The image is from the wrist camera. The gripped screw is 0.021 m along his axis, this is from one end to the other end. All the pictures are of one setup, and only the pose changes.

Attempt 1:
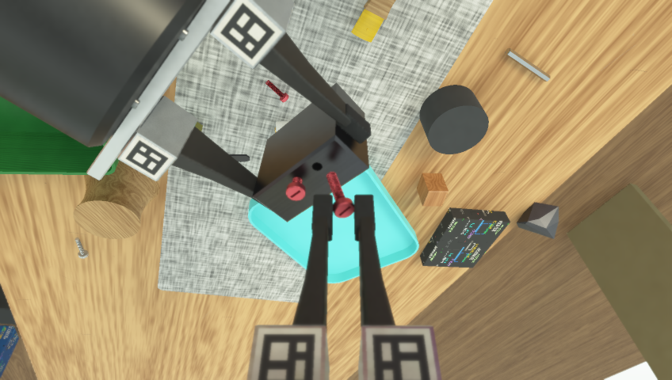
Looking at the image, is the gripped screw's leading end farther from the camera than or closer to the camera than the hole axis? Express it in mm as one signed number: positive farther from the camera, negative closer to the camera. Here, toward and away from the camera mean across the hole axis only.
-0.5
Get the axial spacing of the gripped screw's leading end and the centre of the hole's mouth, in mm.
5.8 mm

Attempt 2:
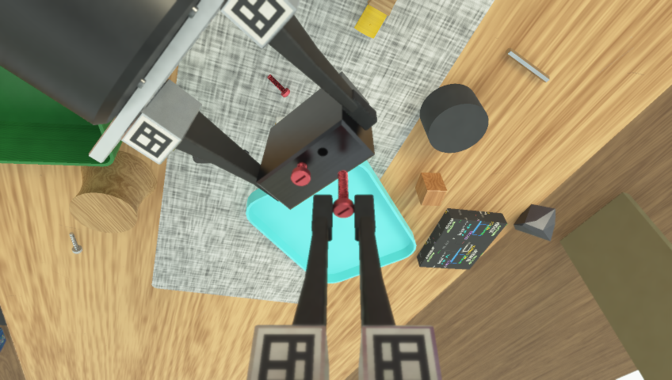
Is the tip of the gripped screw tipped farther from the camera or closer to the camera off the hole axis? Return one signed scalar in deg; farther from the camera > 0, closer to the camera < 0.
-2
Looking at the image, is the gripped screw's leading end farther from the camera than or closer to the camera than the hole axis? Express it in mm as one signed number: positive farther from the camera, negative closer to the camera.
+4.1
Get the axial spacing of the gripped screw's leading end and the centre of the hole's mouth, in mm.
8.5 mm

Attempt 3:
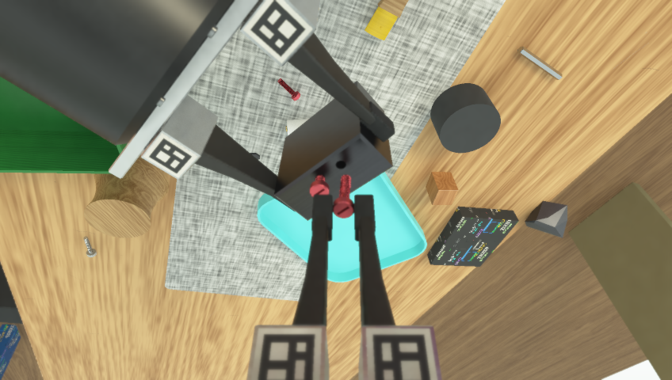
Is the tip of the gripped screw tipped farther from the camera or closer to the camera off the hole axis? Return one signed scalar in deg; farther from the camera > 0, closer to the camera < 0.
+6
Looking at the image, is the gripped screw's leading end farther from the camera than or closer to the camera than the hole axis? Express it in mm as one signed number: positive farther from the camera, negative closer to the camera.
+2.6
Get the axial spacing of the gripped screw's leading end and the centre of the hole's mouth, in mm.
5.4 mm

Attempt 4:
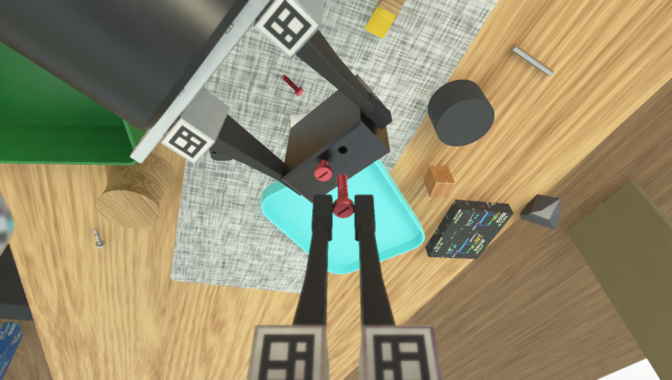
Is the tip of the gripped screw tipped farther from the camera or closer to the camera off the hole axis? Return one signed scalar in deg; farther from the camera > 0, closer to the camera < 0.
+5
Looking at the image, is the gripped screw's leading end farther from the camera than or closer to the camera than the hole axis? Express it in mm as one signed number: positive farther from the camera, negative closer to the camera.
-2.0
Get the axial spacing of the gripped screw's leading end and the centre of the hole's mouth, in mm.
21.6 mm

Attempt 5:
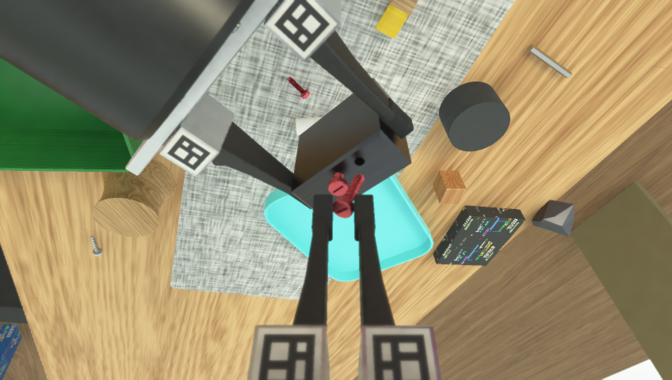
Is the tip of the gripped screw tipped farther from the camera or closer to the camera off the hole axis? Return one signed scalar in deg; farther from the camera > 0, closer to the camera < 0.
+4
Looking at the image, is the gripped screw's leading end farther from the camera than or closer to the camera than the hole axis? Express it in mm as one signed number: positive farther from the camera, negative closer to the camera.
+3.0
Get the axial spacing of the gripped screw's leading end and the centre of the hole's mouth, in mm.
6.6 mm

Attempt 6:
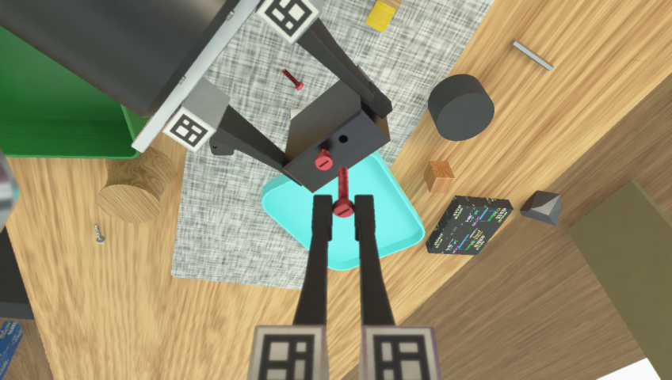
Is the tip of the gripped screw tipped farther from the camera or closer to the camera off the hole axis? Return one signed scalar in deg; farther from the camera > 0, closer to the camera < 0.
-7
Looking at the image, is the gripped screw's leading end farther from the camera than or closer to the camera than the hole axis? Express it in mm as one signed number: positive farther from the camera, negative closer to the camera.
-2.4
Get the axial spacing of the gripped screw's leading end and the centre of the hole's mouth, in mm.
25.2 mm

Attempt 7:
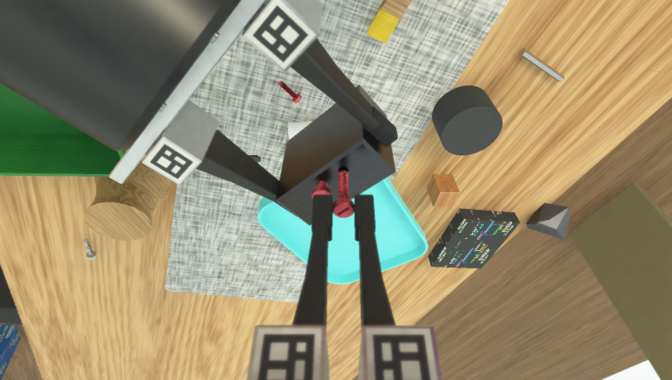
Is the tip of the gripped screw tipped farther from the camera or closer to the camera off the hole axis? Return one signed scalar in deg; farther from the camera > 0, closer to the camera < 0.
0
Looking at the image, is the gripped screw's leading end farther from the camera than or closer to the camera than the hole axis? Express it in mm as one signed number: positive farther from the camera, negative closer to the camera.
0.0
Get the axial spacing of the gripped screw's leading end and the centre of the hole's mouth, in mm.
2.8 mm

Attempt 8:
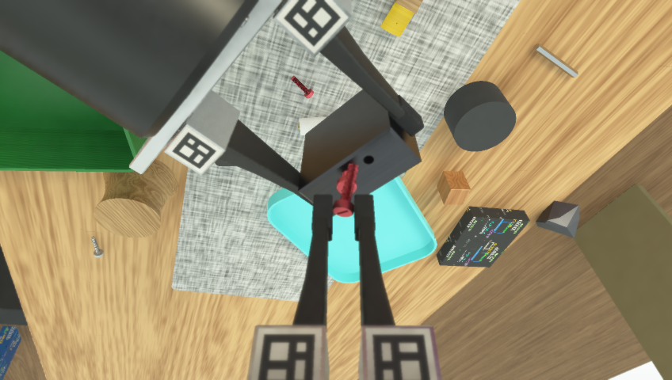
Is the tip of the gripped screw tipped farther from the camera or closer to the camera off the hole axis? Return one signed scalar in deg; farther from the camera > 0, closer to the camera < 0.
-15
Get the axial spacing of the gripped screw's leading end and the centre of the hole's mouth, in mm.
4.1 mm
